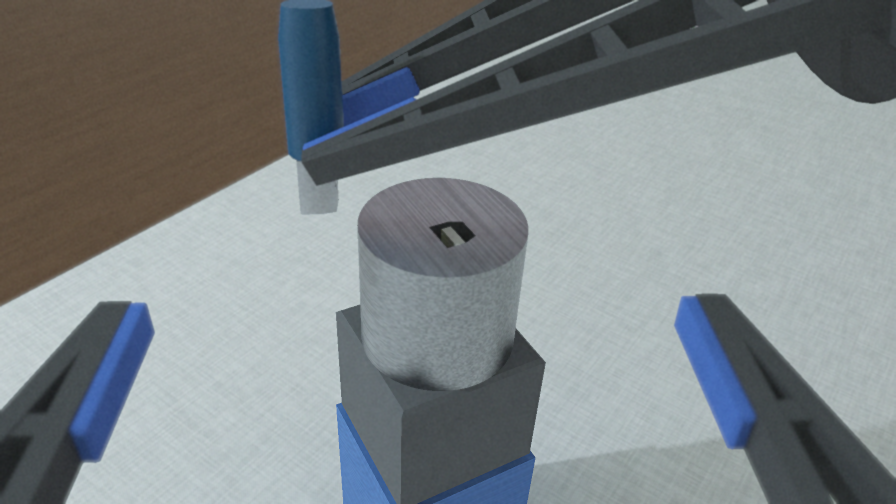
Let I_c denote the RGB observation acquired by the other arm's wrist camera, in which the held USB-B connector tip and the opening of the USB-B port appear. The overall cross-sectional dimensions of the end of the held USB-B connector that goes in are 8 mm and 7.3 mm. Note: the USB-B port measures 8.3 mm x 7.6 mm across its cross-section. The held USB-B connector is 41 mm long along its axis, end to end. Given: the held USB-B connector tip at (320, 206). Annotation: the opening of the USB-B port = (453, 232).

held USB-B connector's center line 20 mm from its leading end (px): (314, 114)
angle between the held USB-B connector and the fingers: 66 deg
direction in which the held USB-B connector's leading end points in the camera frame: [-0.02, 0.87, 0.48]
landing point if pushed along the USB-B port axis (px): (321, 220)
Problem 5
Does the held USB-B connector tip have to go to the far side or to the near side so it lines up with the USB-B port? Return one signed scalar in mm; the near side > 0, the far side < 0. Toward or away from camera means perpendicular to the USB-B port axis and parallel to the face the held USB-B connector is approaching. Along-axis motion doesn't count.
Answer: 4.7
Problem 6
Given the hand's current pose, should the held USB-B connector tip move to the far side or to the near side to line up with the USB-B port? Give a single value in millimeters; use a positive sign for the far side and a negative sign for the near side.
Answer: -4.7
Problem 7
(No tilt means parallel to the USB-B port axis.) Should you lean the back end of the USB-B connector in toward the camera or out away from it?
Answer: toward
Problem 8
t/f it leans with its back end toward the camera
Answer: false
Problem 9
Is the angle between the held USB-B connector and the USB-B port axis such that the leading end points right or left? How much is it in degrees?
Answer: 1 deg right
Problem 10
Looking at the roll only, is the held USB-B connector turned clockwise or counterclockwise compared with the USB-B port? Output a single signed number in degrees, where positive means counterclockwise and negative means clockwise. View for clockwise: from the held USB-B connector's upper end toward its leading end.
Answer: -25
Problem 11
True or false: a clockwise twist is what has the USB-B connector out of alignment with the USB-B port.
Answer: True
